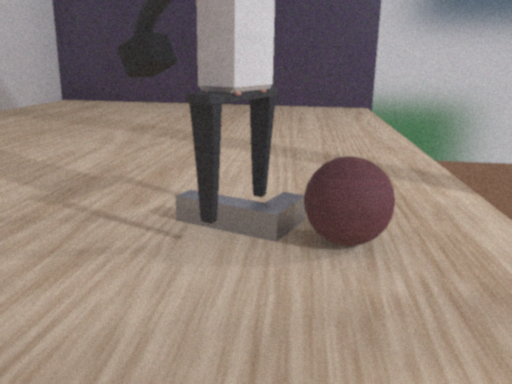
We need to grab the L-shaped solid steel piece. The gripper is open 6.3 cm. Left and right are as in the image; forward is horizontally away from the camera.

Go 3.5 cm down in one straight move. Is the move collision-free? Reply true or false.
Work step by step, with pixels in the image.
Path of the gripper's tip: (236, 207) to (236, 254)
Height above the table: 1.7 cm to -1.8 cm
After 1.8 cm, a finger hits the table at (256, 215).
Answer: false
